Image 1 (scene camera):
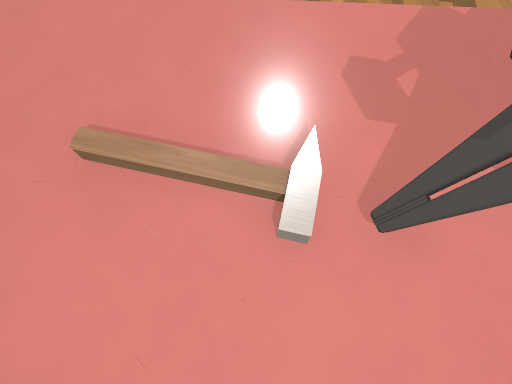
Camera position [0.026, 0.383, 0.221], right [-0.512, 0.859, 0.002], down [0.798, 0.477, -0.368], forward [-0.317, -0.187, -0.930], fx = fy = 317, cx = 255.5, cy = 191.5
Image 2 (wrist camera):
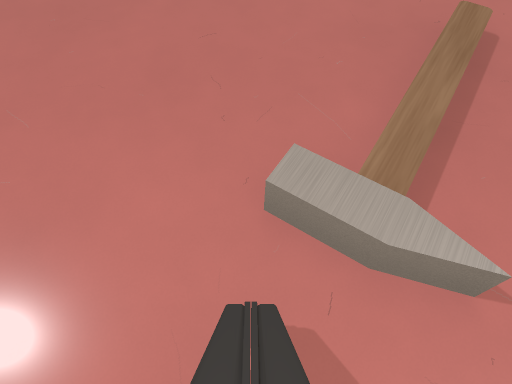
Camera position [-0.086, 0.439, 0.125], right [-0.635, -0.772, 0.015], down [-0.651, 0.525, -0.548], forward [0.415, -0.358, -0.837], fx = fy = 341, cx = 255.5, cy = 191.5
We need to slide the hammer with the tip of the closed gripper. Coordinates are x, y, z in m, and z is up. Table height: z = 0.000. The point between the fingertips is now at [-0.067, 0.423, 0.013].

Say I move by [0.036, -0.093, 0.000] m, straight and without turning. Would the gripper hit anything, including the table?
Yes

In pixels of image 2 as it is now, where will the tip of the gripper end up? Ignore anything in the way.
[359, 121]

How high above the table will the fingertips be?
0.013 m
